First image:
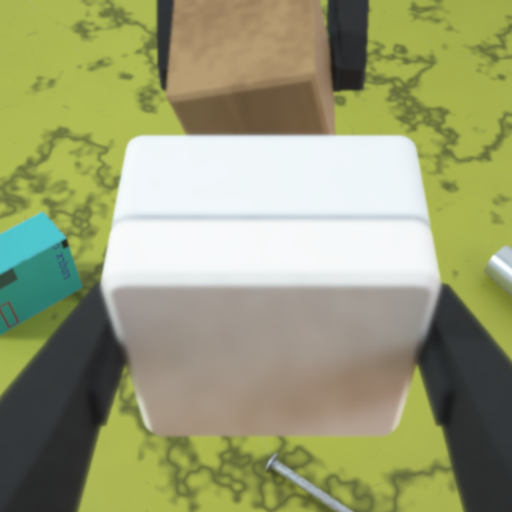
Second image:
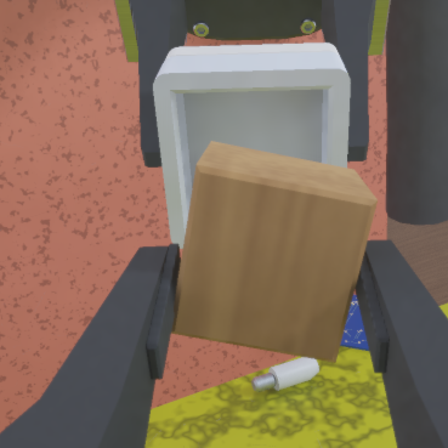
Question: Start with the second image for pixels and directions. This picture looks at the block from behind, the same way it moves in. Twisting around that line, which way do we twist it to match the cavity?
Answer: Counterclockwise.
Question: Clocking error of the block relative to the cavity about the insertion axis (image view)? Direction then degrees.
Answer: CW 13 deg
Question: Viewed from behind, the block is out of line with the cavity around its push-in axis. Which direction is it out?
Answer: Clockwise
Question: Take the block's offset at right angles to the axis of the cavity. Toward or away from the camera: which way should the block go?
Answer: Toward the camera
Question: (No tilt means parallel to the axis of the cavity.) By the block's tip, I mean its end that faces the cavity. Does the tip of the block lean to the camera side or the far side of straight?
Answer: It leans to the far side, by 12°.
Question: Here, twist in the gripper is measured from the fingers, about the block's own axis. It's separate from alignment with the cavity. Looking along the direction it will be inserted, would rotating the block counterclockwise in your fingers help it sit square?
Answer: Yes
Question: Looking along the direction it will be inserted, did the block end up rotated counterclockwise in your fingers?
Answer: No
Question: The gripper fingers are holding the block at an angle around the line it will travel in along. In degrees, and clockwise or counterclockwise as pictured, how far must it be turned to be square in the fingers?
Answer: 13 degrees, counterclockwise
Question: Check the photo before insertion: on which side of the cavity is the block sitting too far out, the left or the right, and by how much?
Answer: The right, 2.6 mm
